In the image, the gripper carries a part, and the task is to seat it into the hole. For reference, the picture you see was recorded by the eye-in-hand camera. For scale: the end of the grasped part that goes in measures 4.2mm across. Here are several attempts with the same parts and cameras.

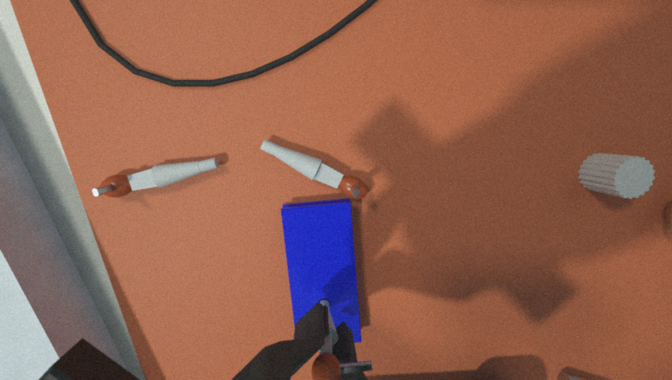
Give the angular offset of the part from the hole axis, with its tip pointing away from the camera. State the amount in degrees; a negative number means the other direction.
0
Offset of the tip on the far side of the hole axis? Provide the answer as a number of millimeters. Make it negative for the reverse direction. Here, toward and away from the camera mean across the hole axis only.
0.0
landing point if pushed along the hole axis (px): (324, 304)
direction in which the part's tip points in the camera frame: [-0.05, -0.18, 0.98]

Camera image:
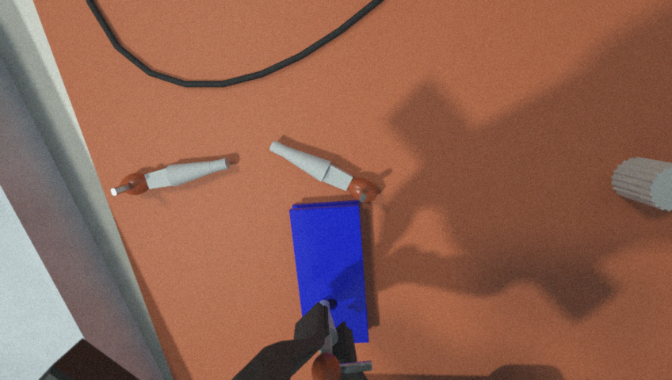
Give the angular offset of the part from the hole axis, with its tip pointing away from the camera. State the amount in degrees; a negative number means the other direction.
+4
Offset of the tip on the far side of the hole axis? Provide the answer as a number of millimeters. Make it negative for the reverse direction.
-0.3
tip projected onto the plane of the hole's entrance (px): (324, 302)
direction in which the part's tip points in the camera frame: [-0.05, -0.18, 0.98]

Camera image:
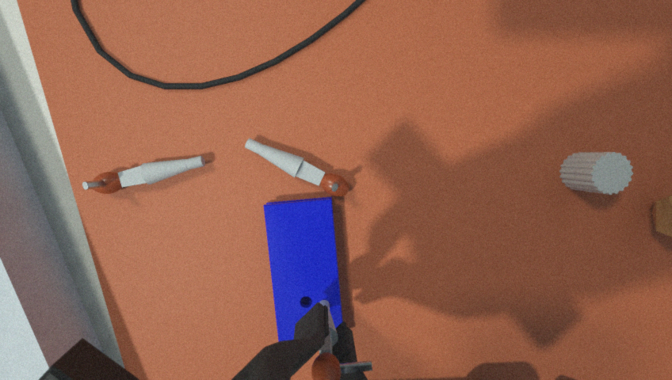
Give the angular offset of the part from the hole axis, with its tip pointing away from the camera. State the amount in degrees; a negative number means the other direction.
-4
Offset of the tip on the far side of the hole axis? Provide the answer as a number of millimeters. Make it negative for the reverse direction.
+0.2
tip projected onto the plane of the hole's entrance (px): (324, 304)
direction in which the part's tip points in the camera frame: [-0.05, -0.18, 0.98]

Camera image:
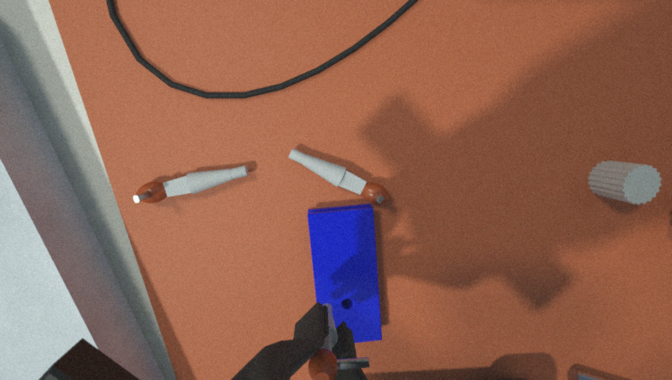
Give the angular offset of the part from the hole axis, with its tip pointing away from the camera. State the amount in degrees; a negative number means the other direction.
+5
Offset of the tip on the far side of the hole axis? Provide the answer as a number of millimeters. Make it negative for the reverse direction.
-3.0
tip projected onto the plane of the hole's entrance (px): (326, 299)
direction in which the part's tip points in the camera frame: [0.00, -0.10, 0.99]

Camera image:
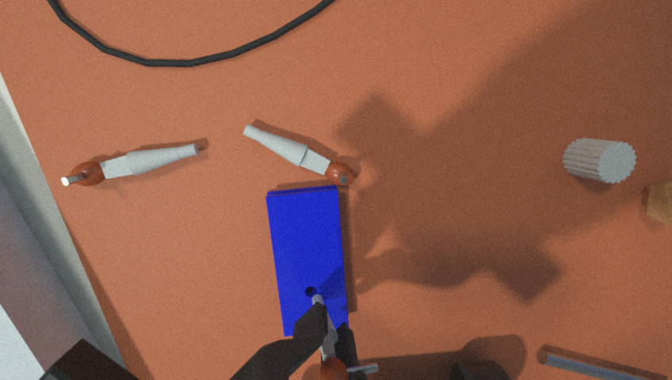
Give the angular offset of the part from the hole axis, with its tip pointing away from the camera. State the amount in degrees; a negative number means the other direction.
-5
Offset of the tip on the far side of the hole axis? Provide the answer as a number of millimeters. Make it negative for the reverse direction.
+2.9
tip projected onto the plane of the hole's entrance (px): (317, 298)
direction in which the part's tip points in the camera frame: [-0.18, -0.30, 0.94]

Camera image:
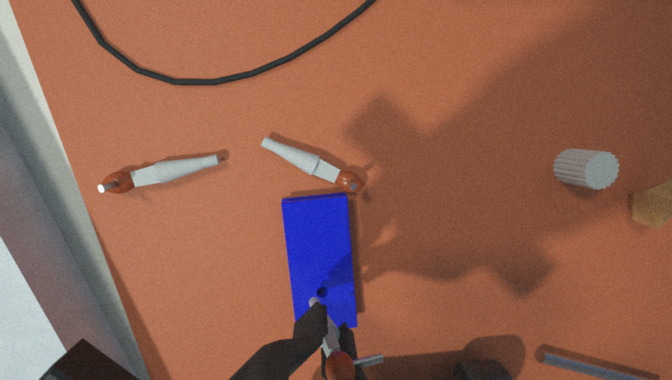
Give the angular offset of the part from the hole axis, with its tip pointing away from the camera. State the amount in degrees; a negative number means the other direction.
-3
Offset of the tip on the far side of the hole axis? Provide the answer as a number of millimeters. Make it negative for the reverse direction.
-1.1
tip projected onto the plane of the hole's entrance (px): (313, 291)
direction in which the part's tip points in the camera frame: [-0.26, -0.21, 0.94]

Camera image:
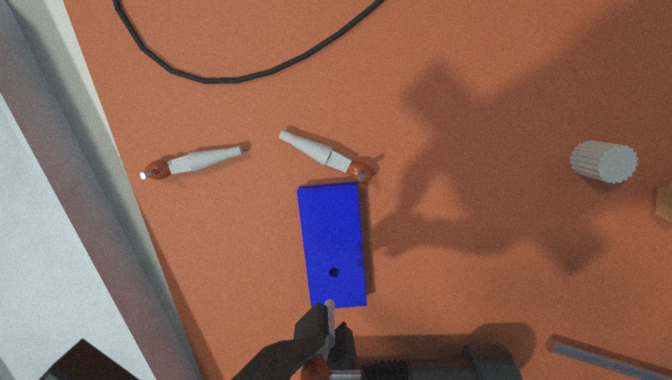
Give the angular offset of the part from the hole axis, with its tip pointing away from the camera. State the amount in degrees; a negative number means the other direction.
+1
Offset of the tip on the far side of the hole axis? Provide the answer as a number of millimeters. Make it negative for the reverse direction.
+1.8
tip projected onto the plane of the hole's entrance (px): (331, 276)
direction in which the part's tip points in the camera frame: [0.10, -0.22, 0.97]

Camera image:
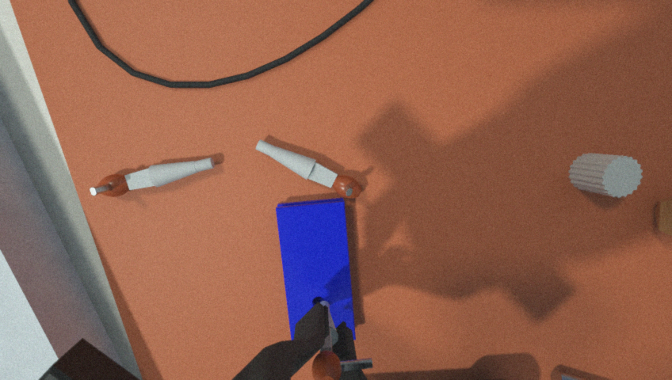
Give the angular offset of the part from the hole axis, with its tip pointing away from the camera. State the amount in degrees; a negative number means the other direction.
+1
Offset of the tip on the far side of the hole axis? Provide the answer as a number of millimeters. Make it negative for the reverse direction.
+0.4
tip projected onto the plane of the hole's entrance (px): (323, 303)
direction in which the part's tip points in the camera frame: [-0.06, -0.15, 0.99]
